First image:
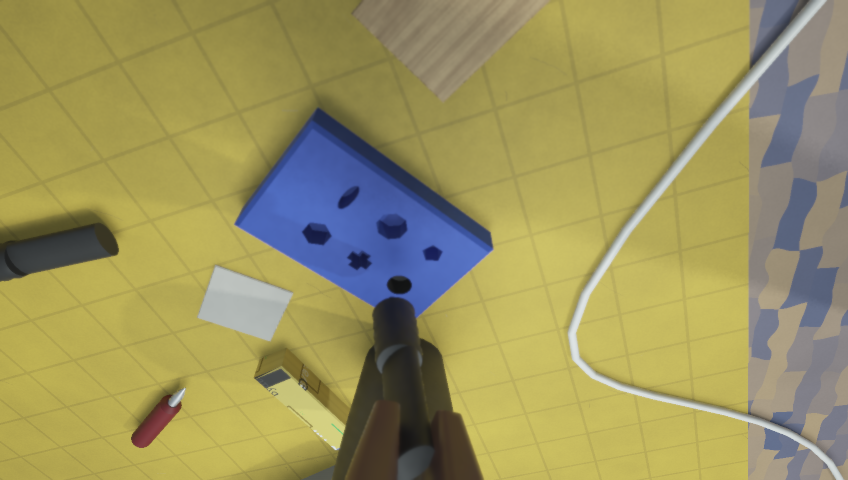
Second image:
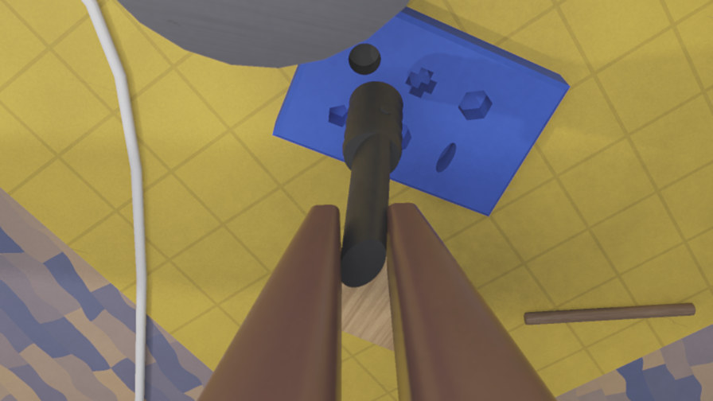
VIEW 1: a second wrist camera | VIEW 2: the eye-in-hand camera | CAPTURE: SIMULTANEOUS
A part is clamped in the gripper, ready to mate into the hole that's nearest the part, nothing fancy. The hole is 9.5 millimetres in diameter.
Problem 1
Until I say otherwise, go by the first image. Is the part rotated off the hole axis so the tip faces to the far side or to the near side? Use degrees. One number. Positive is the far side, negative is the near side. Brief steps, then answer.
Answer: If it were straight, the part would be seen about 42° from end-on
It's seen about 35° from end-on
Its rear end leans 42 - 35 = 7° to the near side, so its tip points to the far side
Answer: +7
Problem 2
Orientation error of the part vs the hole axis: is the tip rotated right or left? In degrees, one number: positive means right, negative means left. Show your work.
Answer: Tip at (392, 300)
50 mm back along its center line: (405, 408)
If it were straight, that would be at (382, 425)
The difference has a component of 21.2 px right
At about 3.74 px/mm, that's 21.2 / 3.74 = 5.7 mm
Its rear end leans asin(5.7 / 50) = 7° that way, so its tip points left
Answer: -7
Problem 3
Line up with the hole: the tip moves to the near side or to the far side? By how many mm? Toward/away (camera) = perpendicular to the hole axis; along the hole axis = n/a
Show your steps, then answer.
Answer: The first image: tip at (392, 300), hole at (399, 285)
The second image: tip at (377, 89), hole at (364, 59)
Let g be the gap along the axis, d the offset away from the first image's camera, and s the offset to the right in the first image
s ≈ -2.2 mm
In the first image it looks 5.4 mm out along the axis: 0.65 g + 0.76 d + 0.01 s = 5.4
In the second image it looks 8.4 mm out along the axis: 0.31 g - 0.94 d + 0.11 s = 8.4
Solving: g = 13.8 mm, d = -4.6 mm
Answer: far side, 4.6 mm
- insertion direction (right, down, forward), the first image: [0.00, -0.58, 0.81]
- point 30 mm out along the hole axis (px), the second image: (367, 97)
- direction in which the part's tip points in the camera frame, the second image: [0.07, -0.63, 0.77]
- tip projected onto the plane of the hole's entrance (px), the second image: (375, 72)
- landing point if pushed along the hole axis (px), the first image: (393, 275)
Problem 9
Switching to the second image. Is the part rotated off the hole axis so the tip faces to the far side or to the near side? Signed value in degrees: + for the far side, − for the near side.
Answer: -8
